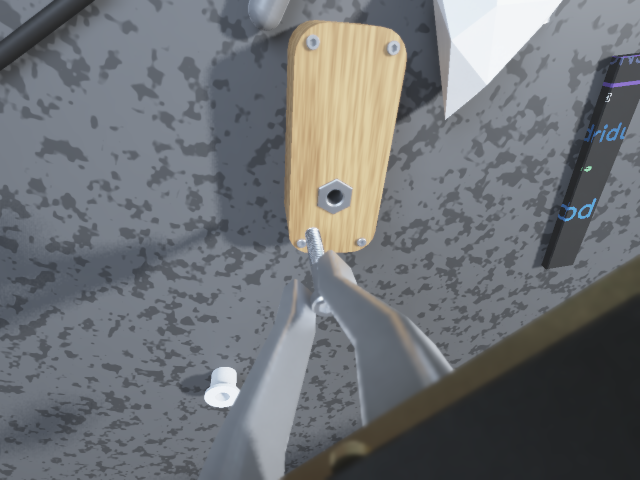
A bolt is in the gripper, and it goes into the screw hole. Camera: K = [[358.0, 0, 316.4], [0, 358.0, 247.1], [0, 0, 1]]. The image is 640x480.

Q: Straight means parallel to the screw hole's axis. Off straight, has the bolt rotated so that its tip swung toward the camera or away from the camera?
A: Toward the camera
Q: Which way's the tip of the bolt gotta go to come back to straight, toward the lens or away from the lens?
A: Away
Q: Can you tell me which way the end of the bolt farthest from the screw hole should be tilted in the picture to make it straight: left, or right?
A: Right
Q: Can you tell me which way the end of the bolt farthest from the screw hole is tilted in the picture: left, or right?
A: Left
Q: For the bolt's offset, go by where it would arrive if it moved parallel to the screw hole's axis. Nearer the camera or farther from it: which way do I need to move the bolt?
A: Nearer the camera.
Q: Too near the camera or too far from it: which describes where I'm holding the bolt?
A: Too far from it.
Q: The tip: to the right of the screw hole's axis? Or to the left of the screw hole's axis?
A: Left
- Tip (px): (312, 233)
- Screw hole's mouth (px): (335, 197)
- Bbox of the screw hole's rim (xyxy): [327, 190, 343, 205]
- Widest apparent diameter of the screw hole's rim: 16 px
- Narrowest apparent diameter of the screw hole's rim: 14 px
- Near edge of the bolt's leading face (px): (310, 227)
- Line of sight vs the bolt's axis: 37°
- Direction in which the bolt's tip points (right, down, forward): [-0.13, -0.62, 0.77]
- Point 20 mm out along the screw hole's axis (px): (345, 222)
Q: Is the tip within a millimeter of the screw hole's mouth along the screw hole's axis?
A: No
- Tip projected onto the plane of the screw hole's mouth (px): (309, 222)
